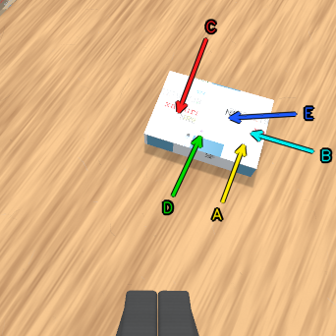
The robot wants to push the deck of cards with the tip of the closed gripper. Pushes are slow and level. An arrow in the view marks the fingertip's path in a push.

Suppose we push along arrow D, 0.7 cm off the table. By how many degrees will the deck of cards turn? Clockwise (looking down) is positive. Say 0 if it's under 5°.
0
